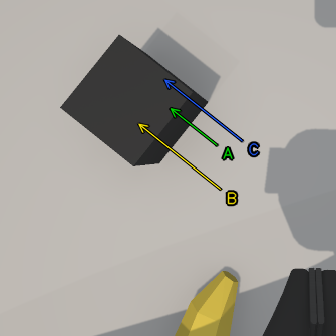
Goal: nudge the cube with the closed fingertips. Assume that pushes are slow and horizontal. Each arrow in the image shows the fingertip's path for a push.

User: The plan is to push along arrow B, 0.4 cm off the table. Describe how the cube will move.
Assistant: It slides, and turns clockwise by about 35° (seen from above).
